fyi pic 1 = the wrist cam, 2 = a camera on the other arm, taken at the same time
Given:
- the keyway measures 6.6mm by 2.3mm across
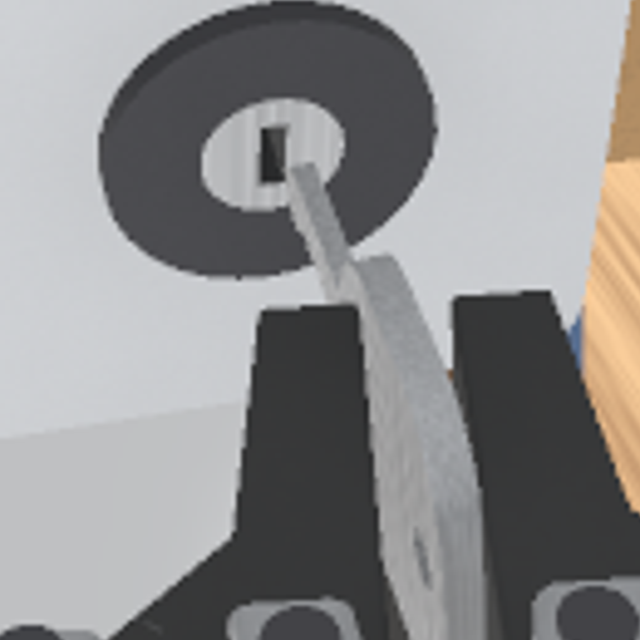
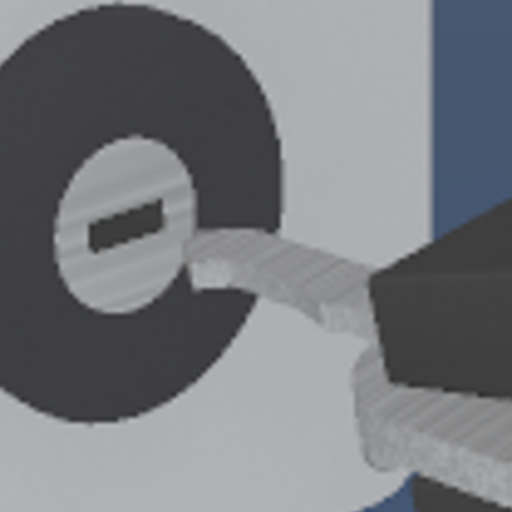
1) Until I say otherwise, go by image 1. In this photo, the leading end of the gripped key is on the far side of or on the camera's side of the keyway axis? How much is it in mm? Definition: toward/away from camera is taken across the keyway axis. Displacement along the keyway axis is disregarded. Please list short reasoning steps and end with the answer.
Image 1: tip at (296, 175), keyway at (272, 155)
Image 2: tip at (193, 249), keyway at (126, 226)
Let g be the gap along the axis, d the offset away from image 1's camera, and s the offset to the right in image 1
s ≈ 1.4 mm
In image 1 it looks 2.1 mm out along the axis: 0.71 g + 0.71 d = 2.1
In image 2 it looks 4.9 mm out along the axis: 0.63 g - 0.5 d + 0.6 s = 4.9
Solving: g = 4.9 mm, d = -1.9 mm
=> 1.9 mm to the camera's side

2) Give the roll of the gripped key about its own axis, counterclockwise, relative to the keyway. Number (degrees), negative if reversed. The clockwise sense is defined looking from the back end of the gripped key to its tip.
5

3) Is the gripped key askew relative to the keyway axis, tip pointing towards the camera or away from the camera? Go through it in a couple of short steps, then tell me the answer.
Tip at (296, 175)
30 mm back along its center line: (394, 426)
If it were straight, that would be at (393, 472)
The difference has a component of 38.7 px towards the camera
At about 9.16 px/mm, that's 38.7 / 9.16 = 4.2 mm
Its back end leans asin(4.2 / 30) = 8° that way, so its tip points away from the camera
=> away

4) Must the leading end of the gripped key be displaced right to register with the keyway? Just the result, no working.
no
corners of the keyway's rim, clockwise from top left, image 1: (260, 127), (287, 123), (284, 182), (258, 186)
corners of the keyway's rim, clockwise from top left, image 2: (87, 223), (162, 198), (164, 229), (90, 255)
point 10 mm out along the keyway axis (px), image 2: (210, 266)
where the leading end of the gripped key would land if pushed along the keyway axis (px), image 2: (152, 229)
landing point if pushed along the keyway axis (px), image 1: (283, 134)

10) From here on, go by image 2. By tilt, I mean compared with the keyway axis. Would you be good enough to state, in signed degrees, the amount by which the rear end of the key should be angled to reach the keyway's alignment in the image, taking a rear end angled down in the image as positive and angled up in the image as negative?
+5°

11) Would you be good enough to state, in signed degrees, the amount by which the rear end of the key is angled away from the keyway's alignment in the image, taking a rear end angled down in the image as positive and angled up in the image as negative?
-5°
